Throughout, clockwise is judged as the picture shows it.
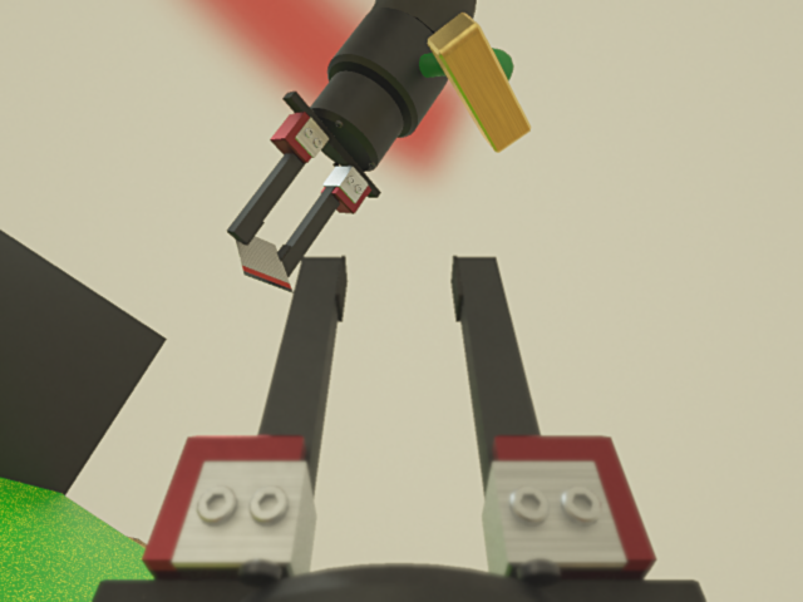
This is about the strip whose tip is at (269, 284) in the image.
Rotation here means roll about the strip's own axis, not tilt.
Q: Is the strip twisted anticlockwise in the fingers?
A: yes

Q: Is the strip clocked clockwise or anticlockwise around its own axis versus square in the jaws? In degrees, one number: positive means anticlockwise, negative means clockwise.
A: 18
